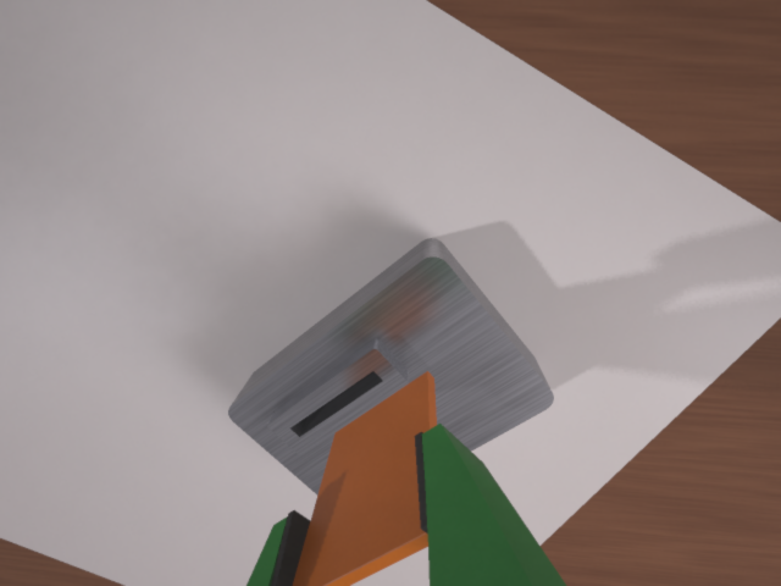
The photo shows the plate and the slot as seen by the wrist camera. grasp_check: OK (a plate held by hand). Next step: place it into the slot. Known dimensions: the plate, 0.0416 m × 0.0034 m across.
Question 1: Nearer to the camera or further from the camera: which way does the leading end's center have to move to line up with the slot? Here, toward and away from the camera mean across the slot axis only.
Further
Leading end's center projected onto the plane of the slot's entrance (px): (385, 385)
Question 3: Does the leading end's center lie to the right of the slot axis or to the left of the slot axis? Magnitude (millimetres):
16.7 mm right
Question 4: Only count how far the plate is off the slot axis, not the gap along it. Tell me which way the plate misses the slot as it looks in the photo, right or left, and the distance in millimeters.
Right, 16.7 millimeters
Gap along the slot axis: 11.8 mm
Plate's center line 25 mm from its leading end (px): (374, 463)
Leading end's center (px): (382, 406)
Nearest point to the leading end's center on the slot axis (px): (328, 427)
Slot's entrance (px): (334, 405)
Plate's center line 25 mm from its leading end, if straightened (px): (374, 463)
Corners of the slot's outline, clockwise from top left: (289, 428), (373, 370), (383, 381), (299, 437)
